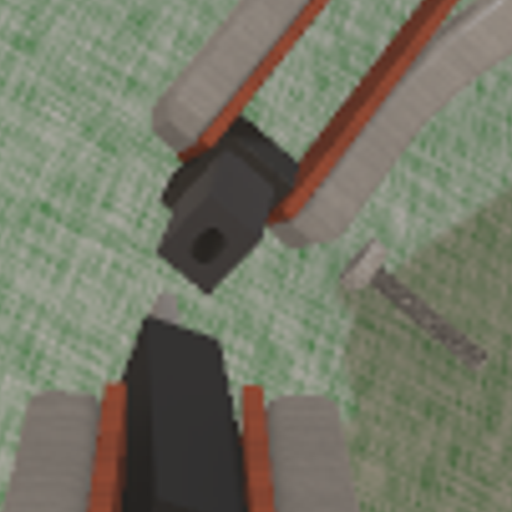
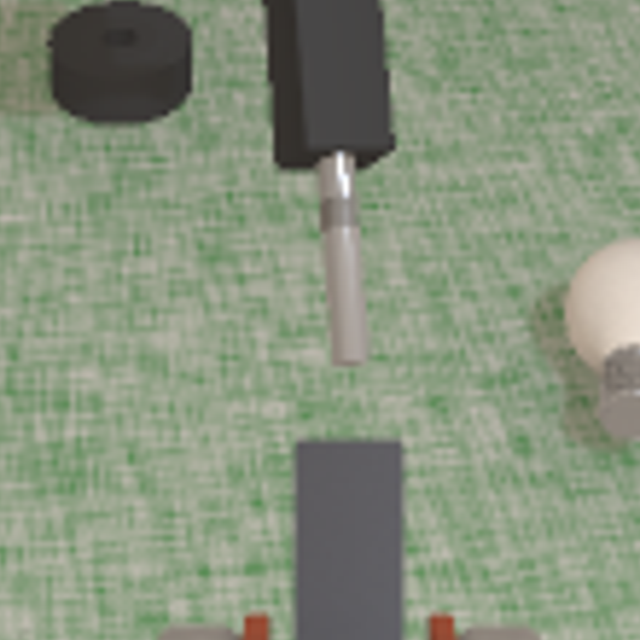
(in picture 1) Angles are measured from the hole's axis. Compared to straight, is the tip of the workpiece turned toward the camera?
No
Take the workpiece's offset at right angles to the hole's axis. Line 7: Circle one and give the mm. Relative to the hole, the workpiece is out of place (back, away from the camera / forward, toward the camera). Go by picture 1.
Back, away from the camera, 4.4 mm
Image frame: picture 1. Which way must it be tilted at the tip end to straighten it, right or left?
right
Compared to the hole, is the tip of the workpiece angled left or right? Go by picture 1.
Left.
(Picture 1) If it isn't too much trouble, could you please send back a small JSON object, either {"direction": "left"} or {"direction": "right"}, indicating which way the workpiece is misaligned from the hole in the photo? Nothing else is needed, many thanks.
{"direction": "left"}
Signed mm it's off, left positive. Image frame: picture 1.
1.9 mm
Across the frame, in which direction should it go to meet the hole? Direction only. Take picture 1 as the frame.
right
